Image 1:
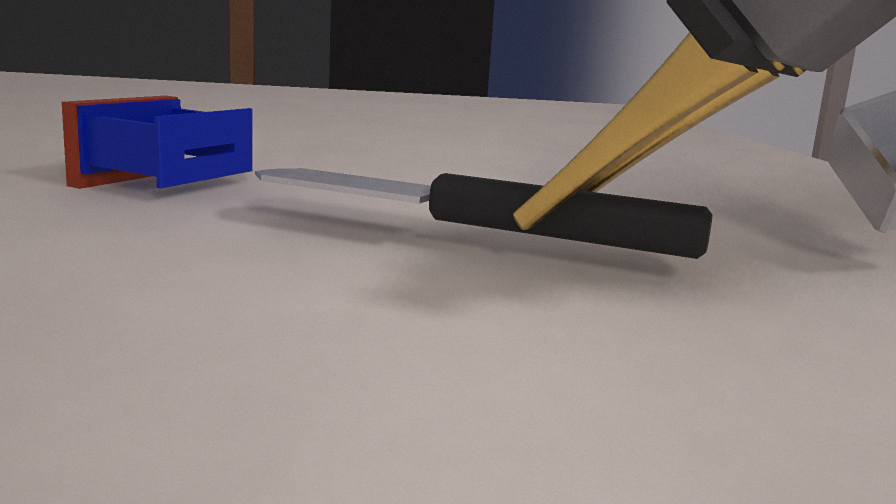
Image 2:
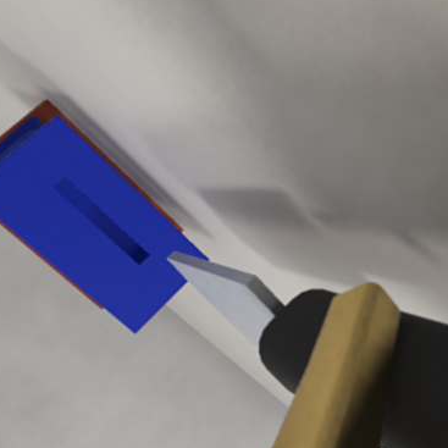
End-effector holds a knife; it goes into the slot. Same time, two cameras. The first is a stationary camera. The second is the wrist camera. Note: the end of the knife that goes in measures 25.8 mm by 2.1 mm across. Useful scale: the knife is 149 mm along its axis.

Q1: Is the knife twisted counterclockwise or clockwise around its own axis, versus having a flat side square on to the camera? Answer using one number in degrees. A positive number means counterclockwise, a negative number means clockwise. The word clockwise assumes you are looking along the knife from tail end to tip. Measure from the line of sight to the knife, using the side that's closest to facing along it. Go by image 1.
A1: +9
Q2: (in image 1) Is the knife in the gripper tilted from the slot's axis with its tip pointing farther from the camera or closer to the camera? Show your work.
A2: If it were straight, the knife would be seen about 52° from end-on
It's seen about 57° from end-on
Its tail end leans 57 - 52 = 5° farther from the camera, so its tip points closer to the camera
Answer: Closer
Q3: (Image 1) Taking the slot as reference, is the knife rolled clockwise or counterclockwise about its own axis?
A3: Clockwise
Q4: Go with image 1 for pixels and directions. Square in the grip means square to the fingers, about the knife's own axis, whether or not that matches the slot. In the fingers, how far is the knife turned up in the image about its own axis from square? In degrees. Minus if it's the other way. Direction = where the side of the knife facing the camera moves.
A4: 0
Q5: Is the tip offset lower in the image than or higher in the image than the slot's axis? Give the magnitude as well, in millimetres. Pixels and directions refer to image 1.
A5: Lower, 4.3 mm
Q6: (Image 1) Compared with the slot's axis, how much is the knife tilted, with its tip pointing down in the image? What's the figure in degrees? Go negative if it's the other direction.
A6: +1
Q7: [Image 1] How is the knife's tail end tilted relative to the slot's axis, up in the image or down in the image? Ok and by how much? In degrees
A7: Up, 1°
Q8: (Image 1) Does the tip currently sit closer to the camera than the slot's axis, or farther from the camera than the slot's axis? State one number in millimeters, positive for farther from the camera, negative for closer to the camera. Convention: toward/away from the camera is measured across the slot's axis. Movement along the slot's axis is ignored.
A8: -17.1
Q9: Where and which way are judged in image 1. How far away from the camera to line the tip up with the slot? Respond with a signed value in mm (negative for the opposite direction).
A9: +17.1
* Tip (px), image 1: (262, 171)
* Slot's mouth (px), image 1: (210, 151)
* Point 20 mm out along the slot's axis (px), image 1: (251, 157)
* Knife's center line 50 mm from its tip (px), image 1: (393, 189)
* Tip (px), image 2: (205, 294)
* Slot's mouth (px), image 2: (103, 222)
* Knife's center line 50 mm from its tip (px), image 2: (277, 327)
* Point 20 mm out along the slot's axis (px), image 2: (122, 230)
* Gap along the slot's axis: 39.2 mm
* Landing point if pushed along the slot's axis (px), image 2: (157, 269)
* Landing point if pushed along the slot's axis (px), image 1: (176, 157)
